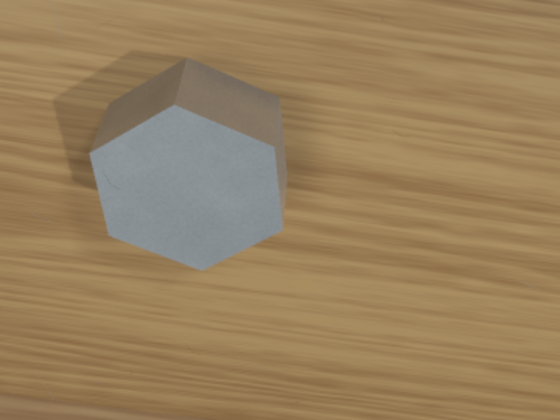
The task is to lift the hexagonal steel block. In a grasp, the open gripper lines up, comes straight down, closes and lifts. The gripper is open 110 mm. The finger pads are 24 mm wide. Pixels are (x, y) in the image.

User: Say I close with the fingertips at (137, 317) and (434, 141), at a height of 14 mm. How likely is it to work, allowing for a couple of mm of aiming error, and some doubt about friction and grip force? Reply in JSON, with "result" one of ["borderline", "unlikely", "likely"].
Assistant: {"result": "borderline"}
